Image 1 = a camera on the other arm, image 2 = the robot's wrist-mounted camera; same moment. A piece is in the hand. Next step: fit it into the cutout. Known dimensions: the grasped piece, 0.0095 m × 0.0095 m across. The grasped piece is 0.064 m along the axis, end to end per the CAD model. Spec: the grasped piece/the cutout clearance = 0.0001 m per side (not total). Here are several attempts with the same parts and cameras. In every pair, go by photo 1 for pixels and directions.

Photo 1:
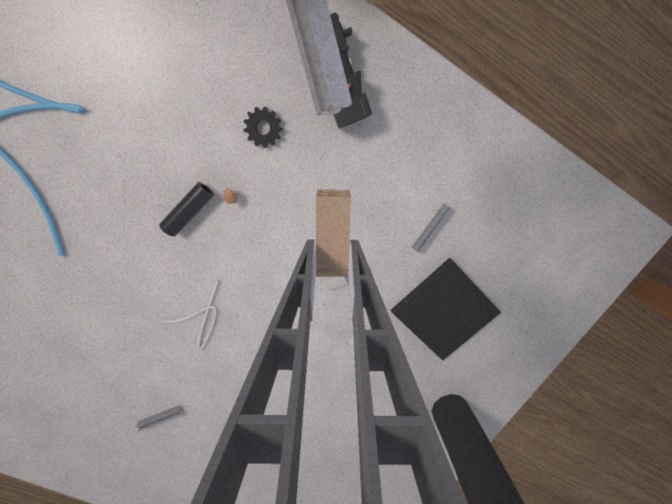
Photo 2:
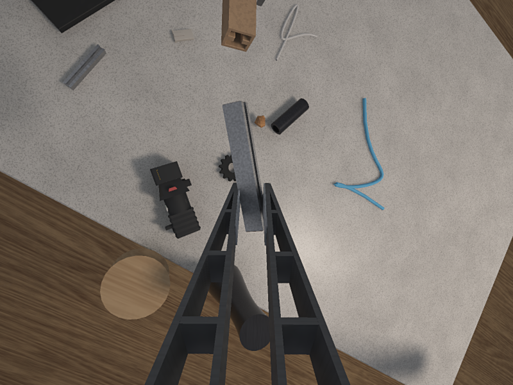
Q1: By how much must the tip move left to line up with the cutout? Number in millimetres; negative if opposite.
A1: 0
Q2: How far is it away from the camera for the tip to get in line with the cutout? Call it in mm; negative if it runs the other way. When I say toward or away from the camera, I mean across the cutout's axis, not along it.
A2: -3
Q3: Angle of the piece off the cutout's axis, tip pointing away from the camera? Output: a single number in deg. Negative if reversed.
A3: -12
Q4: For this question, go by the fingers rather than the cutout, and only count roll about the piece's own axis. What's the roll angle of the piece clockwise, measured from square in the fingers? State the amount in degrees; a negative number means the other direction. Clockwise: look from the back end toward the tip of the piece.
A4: -17
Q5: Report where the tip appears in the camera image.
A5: (334, 110)

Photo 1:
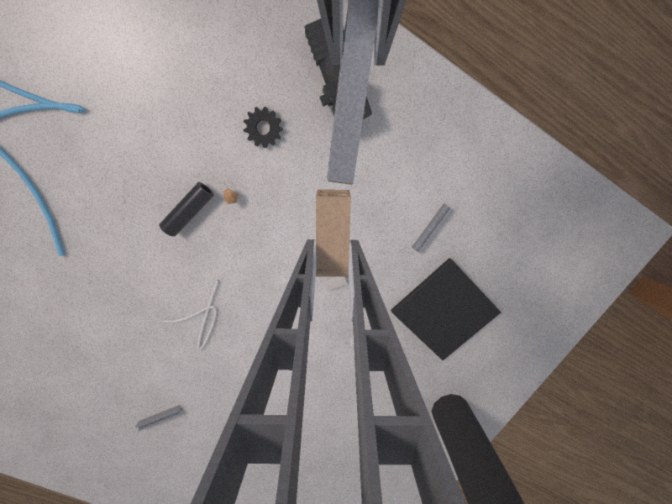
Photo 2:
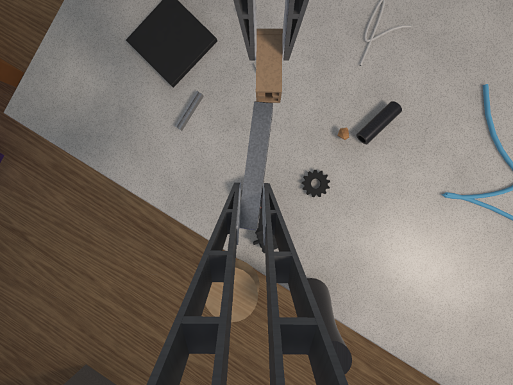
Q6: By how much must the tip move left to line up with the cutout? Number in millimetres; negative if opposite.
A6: 2
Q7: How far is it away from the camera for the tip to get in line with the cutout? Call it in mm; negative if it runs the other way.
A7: 1
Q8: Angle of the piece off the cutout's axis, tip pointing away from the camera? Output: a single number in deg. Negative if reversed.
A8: -4
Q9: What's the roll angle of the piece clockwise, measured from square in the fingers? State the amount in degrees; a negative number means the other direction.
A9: -6
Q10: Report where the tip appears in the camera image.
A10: (339, 181)

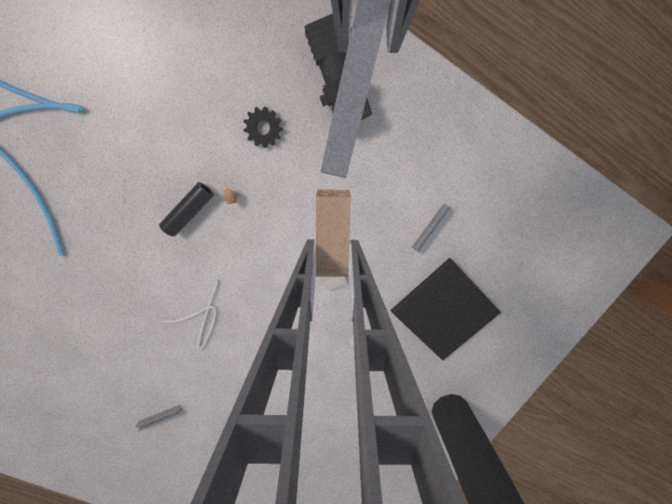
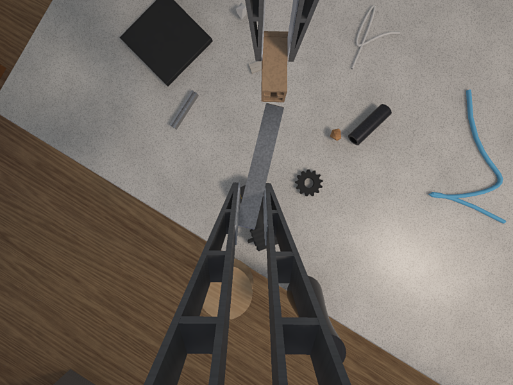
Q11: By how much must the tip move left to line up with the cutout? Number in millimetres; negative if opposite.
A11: 0
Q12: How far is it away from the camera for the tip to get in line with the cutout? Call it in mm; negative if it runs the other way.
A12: 4
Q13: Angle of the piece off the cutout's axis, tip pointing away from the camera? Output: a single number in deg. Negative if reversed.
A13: 0
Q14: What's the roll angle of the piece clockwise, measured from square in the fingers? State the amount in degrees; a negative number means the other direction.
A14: 0
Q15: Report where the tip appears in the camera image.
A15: (333, 173)

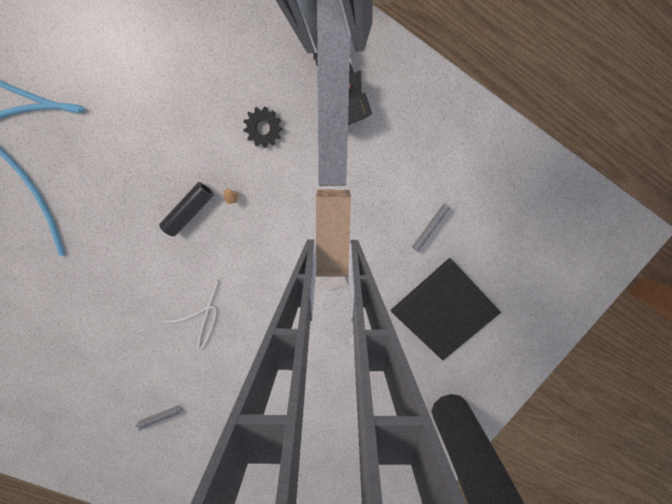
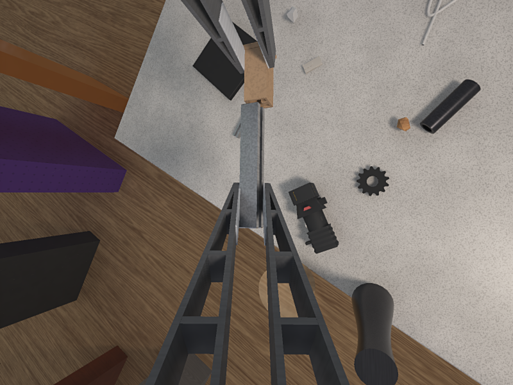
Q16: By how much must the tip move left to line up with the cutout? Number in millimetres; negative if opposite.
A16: -1
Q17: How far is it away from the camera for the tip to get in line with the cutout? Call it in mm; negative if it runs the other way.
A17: 10
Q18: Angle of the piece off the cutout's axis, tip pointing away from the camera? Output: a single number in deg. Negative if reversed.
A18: 0
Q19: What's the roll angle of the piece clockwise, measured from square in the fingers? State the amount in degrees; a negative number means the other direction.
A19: -23
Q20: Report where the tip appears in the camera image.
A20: (332, 183)

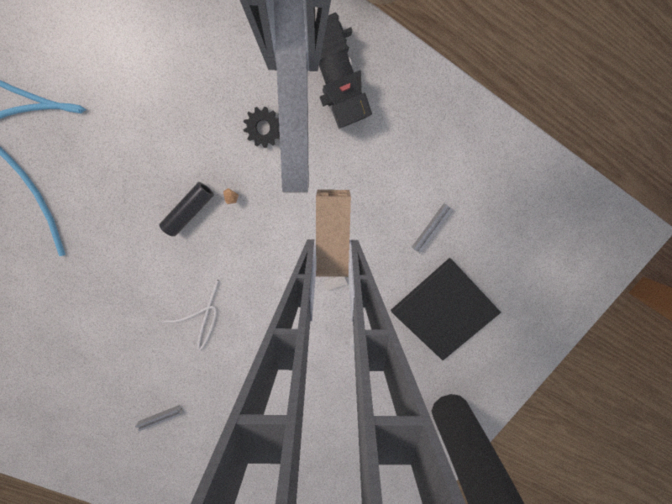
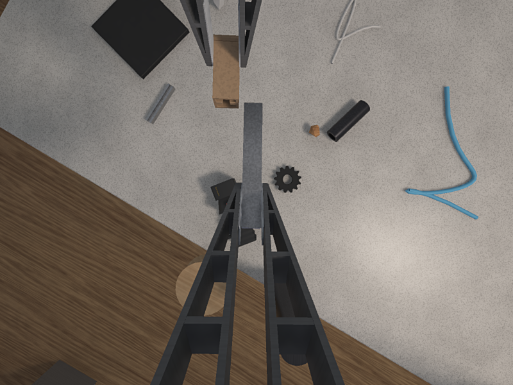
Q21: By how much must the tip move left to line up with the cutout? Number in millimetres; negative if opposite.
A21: -14
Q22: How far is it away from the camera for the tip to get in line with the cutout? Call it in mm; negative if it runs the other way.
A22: 0
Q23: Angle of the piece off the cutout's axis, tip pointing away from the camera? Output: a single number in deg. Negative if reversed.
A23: 2
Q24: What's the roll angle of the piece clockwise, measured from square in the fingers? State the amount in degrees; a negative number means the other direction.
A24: 0
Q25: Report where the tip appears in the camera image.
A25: (296, 189)

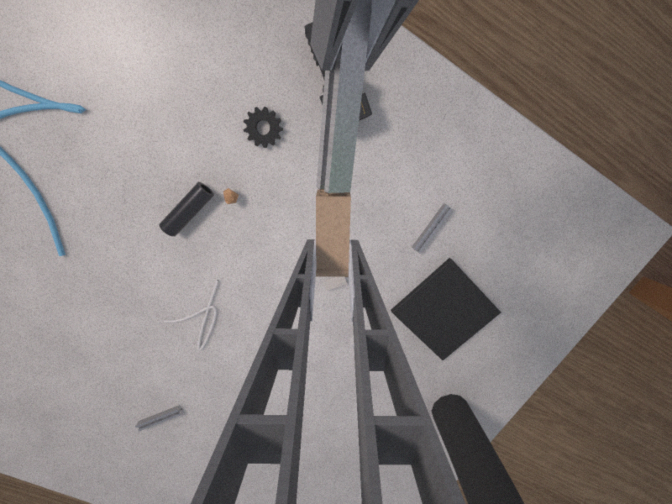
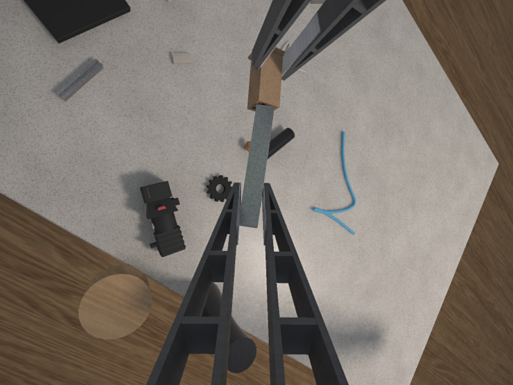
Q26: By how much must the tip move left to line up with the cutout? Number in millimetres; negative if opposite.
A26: 0
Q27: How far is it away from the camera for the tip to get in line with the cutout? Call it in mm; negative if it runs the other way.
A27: 2
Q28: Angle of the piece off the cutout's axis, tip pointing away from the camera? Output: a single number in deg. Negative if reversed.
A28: 0
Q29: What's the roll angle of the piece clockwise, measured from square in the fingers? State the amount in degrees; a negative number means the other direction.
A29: -2
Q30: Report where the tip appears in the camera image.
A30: (333, 190)
